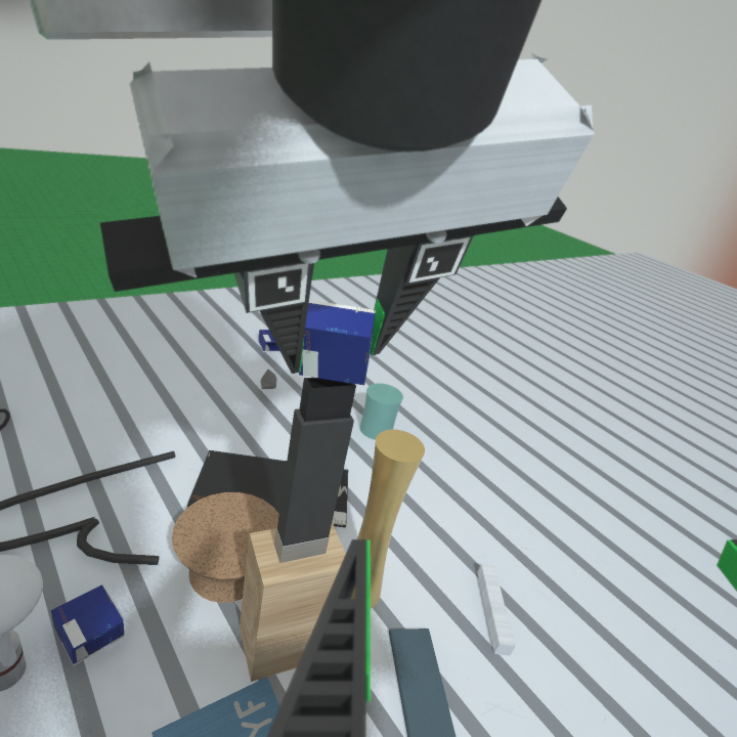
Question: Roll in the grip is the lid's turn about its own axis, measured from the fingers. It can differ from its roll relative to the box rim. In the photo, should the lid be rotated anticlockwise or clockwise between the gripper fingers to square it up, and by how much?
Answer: It should be rotated 30° anticlockwise between the fingers.
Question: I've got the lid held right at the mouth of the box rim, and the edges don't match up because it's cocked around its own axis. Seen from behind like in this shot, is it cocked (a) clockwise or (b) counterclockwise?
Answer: a
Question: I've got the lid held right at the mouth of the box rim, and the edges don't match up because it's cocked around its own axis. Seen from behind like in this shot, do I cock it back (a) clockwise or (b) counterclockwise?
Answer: b
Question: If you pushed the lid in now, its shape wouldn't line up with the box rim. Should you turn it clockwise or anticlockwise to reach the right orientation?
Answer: Turn it anticlockwise.
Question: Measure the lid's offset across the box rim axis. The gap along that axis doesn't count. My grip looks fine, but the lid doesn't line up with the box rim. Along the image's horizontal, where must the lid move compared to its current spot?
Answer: To the left of it.
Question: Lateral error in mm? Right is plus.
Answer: 0.7 mm
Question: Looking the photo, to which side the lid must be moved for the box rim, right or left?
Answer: Left
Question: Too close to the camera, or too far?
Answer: Too far.
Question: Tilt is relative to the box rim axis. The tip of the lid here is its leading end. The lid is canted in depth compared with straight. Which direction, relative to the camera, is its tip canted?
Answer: Away from the camera
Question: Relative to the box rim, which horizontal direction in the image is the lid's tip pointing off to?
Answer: Right
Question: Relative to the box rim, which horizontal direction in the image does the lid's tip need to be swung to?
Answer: Left
